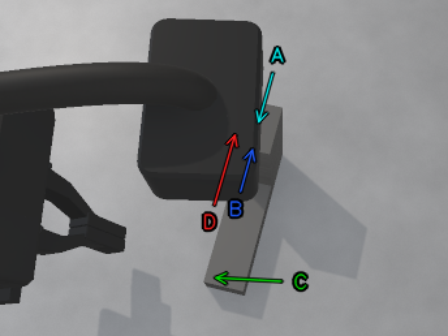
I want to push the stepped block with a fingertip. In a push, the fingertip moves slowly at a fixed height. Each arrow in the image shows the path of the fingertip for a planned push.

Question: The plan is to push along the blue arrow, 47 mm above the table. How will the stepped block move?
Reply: It slides along with almost no turn.
